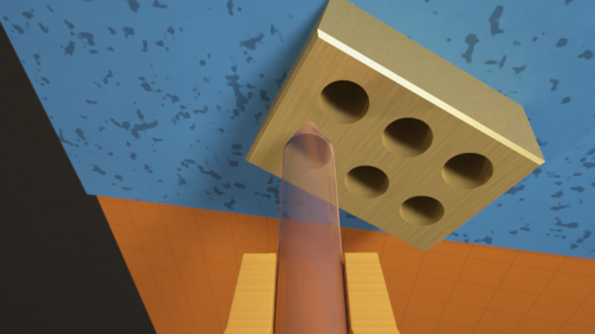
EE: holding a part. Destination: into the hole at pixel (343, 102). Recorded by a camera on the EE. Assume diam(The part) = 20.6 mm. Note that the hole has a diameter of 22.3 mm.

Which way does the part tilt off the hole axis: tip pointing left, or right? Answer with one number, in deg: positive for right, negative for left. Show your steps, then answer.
Tip at [308, 125]
50 mm back along its center line: [309, 211]
If it were straight, that would be at [282, 205]
The difference has a component of 26.8 px right
At about 2.84 px/mm, that's 26.8 / 2.84 = 9.4 mm
Its rear end leans asin(9.4 / 50) = 11° that way, so its tip points left
Final answer: -11
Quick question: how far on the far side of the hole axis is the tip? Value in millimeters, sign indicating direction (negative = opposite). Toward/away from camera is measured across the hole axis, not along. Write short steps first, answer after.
Tip at [308, 125], hole at [343, 102]
Gap along the axis ≈ 8.7 mm
Pushed straight in, it lands at [311, 115]
Its miss has a component of 20.2 px farther from the camera
Scale that way ≈ 1.89 px/mm
Offset = 20.2 / 1.89 = 10.7 mm
Final answer: 10.7
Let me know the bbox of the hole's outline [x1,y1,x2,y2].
[318, 80, 369, 123]
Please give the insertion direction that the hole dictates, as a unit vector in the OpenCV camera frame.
[0.20, -0.63, 0.75]
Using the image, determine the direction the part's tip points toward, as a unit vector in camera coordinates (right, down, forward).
[0.01, -0.68, 0.74]
